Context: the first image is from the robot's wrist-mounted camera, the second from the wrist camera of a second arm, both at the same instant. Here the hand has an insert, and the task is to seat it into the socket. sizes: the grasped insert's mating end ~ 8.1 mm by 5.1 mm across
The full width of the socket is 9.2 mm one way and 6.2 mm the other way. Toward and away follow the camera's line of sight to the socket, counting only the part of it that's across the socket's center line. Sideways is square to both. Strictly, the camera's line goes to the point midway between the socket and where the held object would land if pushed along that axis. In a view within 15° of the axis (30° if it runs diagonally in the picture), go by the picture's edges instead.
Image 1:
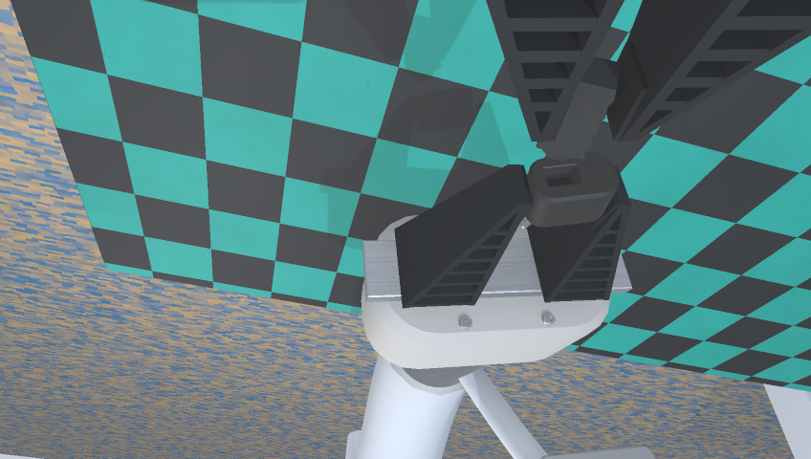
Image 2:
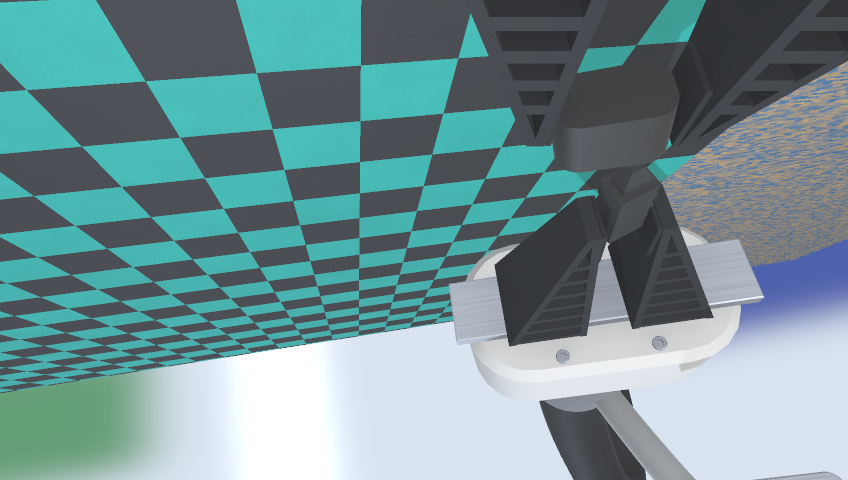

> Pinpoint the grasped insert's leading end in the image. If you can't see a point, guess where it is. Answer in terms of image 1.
(555, 156)
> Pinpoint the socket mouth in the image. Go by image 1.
(562, 175)
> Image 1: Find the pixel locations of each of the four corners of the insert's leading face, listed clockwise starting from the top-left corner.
(550, 151), (563, 154), (561, 161), (548, 157)
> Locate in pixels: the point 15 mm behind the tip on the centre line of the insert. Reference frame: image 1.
(572, 116)
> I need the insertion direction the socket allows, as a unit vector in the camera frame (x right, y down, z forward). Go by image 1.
[0.07, 0.46, 0.89]
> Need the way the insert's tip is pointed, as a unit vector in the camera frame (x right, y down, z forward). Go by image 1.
[0.00, 0.50, 0.87]
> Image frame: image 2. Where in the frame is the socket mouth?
(620, 140)
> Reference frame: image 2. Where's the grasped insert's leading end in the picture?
(635, 167)
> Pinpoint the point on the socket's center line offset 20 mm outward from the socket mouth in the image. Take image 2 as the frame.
(614, 188)
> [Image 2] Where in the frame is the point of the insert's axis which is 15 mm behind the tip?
(624, 198)
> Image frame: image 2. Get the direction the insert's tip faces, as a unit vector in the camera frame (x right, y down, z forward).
[-0.17, -0.45, -0.88]
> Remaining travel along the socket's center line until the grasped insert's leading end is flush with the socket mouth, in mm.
10.8 mm
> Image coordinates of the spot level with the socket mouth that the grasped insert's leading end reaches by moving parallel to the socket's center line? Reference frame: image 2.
(641, 139)
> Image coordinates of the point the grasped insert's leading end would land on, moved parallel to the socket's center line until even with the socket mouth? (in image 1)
(548, 178)
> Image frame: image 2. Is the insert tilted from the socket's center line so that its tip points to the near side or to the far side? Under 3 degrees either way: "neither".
neither
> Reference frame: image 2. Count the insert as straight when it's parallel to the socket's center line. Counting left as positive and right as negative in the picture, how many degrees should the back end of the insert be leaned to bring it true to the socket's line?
-5°
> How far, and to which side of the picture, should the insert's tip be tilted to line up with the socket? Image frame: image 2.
5° to the left
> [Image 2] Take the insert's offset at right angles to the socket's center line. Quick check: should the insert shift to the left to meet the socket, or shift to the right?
It should shift to the left.
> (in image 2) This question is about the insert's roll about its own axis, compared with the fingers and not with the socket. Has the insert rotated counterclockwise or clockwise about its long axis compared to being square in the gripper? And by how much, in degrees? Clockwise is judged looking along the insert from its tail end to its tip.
20 degrees clockwise
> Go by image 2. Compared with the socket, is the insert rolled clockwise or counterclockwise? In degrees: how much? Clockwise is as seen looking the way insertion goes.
25 degrees clockwise
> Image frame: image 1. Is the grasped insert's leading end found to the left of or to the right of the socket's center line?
Left
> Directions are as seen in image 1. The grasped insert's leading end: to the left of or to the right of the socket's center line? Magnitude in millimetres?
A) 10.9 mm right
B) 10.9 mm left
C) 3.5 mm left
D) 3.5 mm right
C
